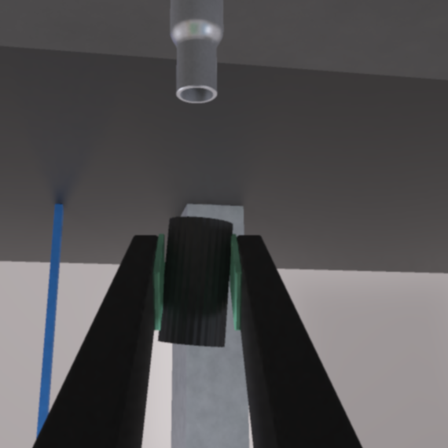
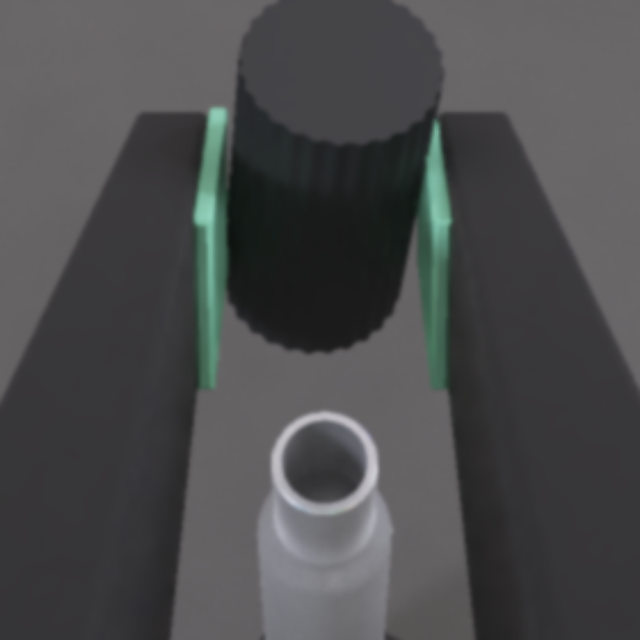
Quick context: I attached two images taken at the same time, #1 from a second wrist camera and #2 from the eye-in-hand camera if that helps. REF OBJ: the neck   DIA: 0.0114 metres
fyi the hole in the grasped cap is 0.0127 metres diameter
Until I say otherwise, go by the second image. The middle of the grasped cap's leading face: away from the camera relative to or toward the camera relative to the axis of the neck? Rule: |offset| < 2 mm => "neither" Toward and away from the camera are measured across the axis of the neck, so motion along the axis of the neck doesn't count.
Away

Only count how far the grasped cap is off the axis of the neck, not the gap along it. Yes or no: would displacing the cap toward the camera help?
Yes

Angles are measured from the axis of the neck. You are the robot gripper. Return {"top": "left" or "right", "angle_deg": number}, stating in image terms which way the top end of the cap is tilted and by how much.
{"top": "right", "angle_deg": 5}

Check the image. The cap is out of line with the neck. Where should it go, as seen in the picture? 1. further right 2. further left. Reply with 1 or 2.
1

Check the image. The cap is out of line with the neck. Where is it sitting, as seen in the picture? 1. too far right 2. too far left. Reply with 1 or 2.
2

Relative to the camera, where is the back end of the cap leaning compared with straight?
Away from the camera

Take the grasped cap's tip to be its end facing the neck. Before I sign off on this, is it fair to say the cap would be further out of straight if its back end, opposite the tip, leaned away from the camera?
Yes
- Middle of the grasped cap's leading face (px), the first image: (201, 221)
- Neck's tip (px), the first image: (196, 94)
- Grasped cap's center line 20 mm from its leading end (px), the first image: (194, 299)
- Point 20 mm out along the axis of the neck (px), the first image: (196, 163)
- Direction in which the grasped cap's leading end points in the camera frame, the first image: [0.08, -0.96, 0.25]
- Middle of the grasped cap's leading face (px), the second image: (311, 274)
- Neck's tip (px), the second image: (324, 461)
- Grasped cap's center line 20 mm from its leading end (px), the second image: (330, 143)
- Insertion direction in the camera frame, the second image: [0.00, 0.65, 0.76]
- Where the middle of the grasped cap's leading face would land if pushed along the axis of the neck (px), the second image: (313, 431)
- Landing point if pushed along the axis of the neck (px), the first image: (201, 99)

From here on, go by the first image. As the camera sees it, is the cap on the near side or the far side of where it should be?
the far side

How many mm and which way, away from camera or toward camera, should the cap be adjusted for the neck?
3.3 mm toward the camera.
